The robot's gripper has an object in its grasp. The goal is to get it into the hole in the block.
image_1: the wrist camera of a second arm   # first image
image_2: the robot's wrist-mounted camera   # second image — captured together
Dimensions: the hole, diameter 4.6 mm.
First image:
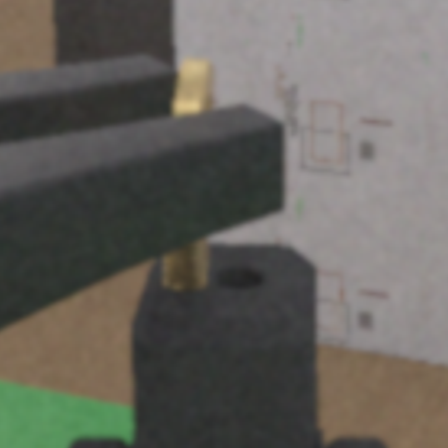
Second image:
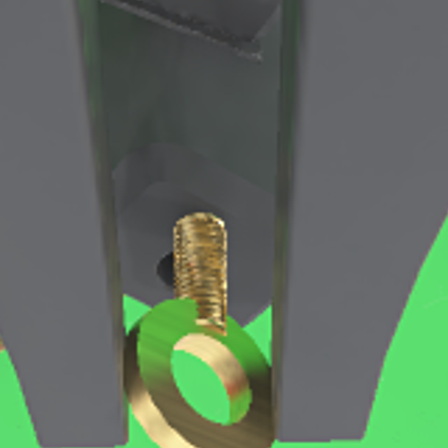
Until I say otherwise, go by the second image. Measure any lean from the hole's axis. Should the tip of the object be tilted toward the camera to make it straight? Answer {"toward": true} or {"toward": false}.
{"toward": false}

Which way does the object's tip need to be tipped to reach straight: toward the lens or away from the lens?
Away from the lens, by 4.7°.

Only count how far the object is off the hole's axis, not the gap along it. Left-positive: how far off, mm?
-1 mm

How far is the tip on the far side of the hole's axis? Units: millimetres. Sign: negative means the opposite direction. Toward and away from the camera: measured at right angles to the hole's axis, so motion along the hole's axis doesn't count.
-5

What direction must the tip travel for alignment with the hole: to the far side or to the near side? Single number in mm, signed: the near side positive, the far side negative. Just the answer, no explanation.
-5
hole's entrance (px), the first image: x=239, y=277
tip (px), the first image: x=184, y=283
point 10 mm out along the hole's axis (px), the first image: x=237, y=176
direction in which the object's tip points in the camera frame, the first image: [-0.06, 0.98, 0.20]
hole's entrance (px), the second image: x=185, y=272
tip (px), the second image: x=199, y=228
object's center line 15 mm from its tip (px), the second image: x=201, y=389
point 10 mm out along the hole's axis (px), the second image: x=187, y=368
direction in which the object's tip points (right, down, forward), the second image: [0.00, -0.86, 0.50]
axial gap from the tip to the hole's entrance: 0 mm
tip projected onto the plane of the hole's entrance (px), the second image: x=199, y=225
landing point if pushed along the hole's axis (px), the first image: x=184, y=286
